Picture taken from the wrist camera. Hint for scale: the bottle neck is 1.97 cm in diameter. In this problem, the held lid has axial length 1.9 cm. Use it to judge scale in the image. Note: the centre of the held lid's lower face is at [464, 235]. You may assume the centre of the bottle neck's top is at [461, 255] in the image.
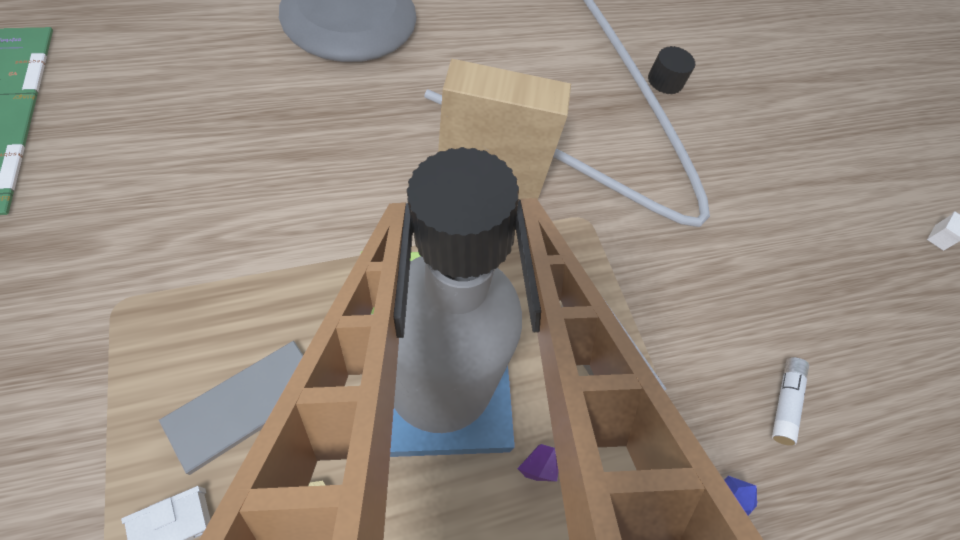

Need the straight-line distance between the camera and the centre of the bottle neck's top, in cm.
15.0 cm

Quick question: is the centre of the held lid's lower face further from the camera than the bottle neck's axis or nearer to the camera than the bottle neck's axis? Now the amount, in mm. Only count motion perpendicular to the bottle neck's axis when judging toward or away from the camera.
0.0 mm

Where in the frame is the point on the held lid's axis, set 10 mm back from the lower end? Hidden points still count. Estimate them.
[463, 211]

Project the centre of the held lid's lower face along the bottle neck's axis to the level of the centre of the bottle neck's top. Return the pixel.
[461, 255]

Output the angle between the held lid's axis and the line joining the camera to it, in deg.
34.4

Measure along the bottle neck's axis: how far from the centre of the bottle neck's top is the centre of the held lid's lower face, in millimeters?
10.6 mm

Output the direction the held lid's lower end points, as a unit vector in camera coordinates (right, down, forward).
[0.00, 0.51, 0.86]

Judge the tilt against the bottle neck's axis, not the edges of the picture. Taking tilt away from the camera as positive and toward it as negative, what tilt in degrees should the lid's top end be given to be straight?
-1.7°

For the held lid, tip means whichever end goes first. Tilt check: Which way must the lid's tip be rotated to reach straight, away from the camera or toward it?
The tip must be rotated 1.7° away from the camera.

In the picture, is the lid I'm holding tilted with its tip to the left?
No

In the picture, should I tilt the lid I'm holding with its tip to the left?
Yes

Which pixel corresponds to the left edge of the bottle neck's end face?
[426, 249]
